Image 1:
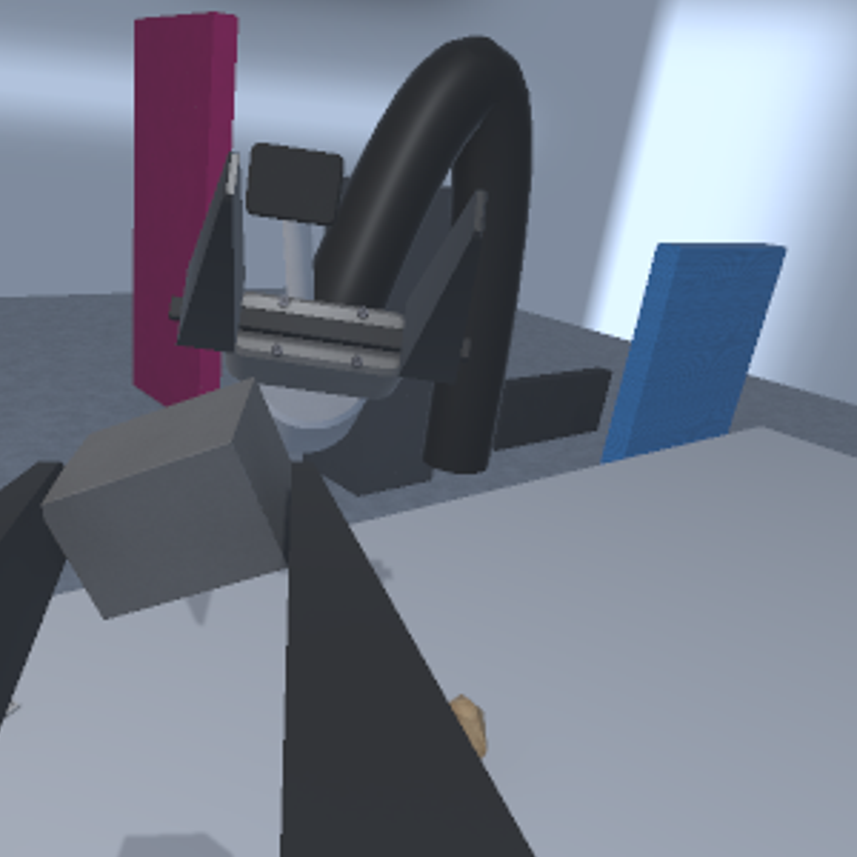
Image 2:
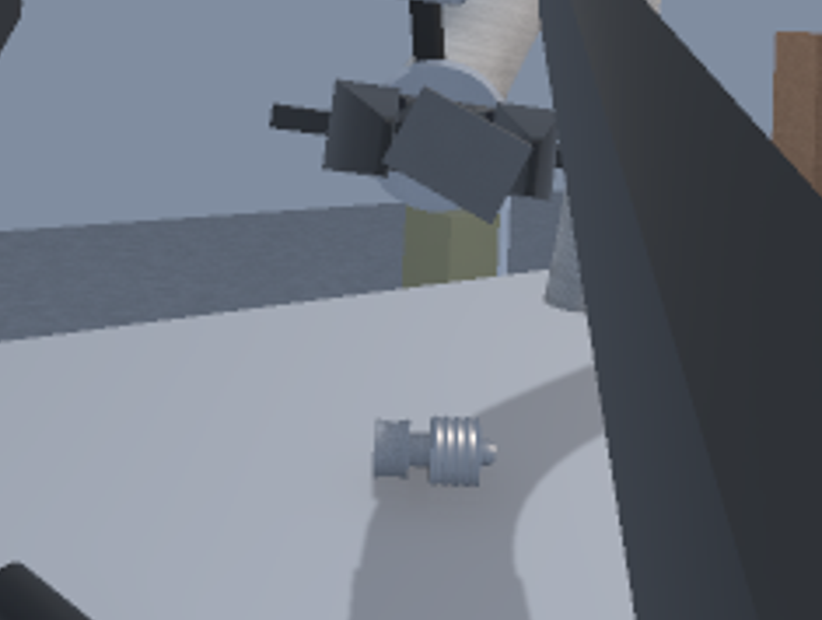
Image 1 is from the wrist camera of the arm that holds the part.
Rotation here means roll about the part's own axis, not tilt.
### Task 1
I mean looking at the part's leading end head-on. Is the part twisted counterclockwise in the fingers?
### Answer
No
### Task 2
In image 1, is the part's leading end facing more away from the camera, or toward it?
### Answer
Away
